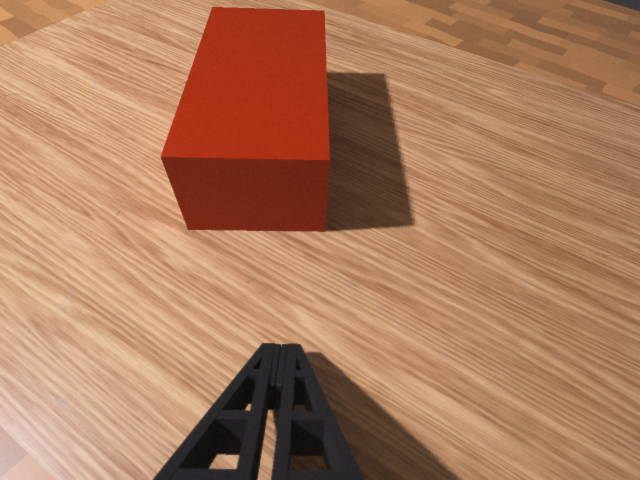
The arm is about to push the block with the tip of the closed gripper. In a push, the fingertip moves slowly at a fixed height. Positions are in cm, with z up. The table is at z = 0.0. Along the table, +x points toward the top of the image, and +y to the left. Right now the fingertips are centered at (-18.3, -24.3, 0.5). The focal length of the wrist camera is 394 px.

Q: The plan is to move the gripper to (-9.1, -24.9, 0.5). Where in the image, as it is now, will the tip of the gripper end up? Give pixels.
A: (303, 181)

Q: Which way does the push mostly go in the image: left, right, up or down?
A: up

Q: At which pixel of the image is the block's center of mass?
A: (263, 108)

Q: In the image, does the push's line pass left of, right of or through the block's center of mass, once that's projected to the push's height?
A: Right of it

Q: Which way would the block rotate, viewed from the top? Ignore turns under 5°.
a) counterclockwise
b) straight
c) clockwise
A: a
